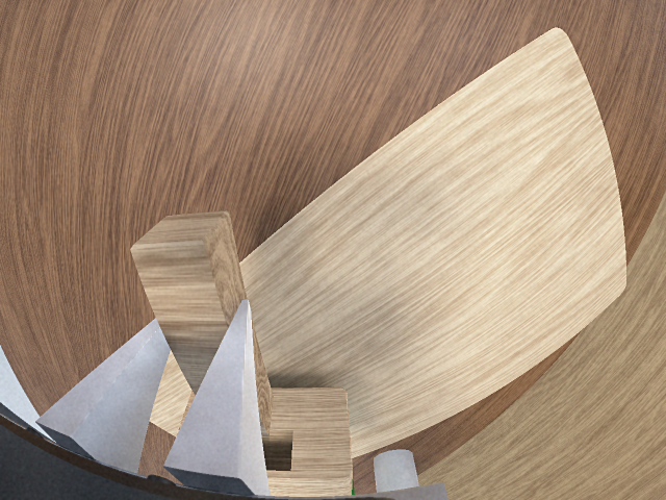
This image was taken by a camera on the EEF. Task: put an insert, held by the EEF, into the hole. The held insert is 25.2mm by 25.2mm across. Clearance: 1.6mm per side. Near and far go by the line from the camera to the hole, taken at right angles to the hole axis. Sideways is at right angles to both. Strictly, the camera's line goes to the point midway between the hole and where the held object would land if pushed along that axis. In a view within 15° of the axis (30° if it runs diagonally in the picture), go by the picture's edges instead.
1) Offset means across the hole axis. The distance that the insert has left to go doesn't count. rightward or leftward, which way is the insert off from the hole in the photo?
leftward
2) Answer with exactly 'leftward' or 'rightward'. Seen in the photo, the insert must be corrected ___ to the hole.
rightward
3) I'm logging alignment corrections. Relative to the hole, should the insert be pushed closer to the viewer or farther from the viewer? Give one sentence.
It should be pushed closer to the viewer.
